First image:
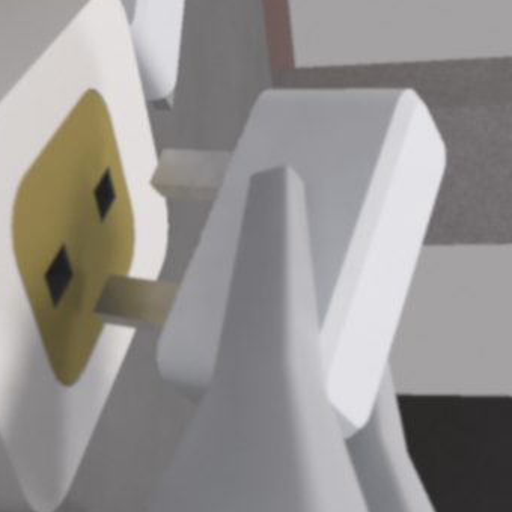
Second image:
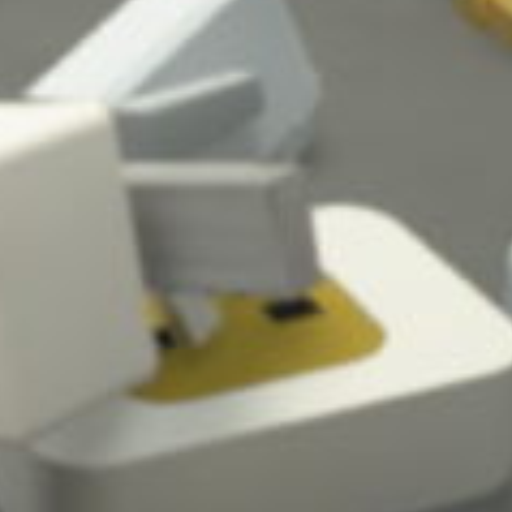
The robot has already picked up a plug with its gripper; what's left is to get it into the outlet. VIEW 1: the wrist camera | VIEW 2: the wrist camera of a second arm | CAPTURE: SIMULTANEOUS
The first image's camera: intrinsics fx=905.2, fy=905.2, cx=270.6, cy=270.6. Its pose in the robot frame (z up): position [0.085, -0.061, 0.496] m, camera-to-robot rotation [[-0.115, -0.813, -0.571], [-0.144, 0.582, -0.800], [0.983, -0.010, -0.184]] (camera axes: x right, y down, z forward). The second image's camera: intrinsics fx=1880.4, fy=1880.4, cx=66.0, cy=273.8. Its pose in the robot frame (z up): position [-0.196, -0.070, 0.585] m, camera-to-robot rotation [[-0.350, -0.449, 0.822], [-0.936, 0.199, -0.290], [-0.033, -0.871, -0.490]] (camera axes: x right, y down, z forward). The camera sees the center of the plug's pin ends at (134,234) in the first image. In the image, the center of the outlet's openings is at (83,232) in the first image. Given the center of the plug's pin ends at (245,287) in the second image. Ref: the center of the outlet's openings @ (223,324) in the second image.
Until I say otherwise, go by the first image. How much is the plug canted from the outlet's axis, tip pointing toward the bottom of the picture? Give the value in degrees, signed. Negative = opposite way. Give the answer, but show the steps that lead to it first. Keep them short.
Tip at (134,234)
30 mm back along its center line: (306,251)
If it were straight, that would be at (331,230)
The difference has a component of 19.8 px toward the bottom of the picture
At about 7.16 px/mm, that's 19.8 / 7.16 = 2.8 mm
Its tail end leans asin(2.8 / 30) = 5° that way, so its tip points toward the top of the picture
So: -5

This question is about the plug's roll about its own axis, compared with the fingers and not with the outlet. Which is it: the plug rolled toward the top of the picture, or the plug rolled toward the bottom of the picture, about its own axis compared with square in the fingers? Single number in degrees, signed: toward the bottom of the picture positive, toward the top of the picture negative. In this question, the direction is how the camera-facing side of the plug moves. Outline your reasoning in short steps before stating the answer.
Across its tip, its midline runs from (97,317) to (167,156)
Square in the fingers, that would run from (100,320) to (165,153)
So it's rolled about 3° toward the top of the picture
So: -3

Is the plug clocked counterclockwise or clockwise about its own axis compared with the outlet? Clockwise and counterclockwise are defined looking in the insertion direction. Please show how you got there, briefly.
Across its tip, its midline runs from (97,317) to (167,156)
Matched to the outlet, that would run from (75,288) to (184,187)
So it's rolled about 27° counterclockwise
So: Counterclockwise

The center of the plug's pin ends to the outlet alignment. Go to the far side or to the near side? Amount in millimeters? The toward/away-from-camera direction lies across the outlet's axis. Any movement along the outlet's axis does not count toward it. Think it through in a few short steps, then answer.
The first image: tip at (134,234), outlet at (83,232)
The second image: tip at (245,287), outlet at (223,324)
Let g be the gap along the axis, d the offset away from the first image's camera, and s the offset downward in the first image
s ≈ 0.4 mm
In the first image it looks 7.5 mm out along the axis: 0.93 g + 0.38 d = 7.5
In the second image it looks 3.0 mm across the axis (right is positive): 0.99 d - 0.14 s = 3.0
Solving: g = 6.8 mm, d = 3.1 mm
So: Near side, 3.1 mm

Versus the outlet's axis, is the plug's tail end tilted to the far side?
No
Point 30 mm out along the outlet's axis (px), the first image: (281,228)
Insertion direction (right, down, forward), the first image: [-0.98, 0.01, 0.18]
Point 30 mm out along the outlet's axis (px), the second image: (225,136)
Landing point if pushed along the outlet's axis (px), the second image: (244,327)
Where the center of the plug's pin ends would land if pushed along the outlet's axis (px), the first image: (91,234)

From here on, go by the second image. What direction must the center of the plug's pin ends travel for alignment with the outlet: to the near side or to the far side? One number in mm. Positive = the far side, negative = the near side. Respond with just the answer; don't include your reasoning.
+0.8

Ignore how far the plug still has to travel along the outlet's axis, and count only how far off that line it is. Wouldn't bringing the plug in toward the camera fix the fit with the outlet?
No
